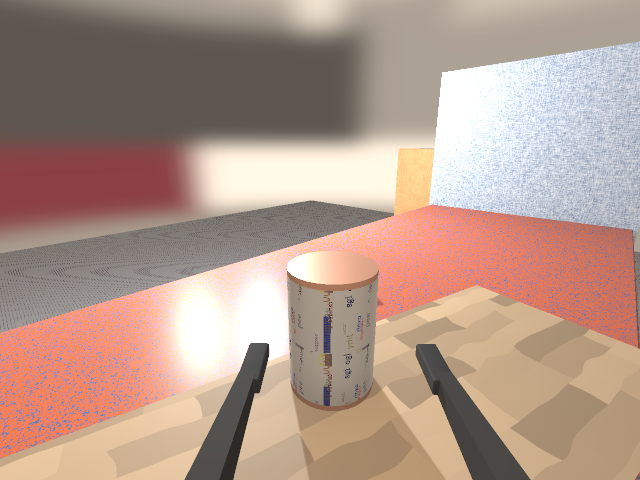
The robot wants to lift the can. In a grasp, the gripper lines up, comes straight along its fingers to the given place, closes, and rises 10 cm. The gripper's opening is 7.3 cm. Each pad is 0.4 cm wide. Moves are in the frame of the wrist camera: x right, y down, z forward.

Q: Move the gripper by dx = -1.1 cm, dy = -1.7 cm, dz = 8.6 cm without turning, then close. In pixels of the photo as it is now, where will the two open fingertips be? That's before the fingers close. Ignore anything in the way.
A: (273, 288) and (368, 289)

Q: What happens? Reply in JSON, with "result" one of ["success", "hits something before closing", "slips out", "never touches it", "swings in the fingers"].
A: {"result": "hits something before closing"}
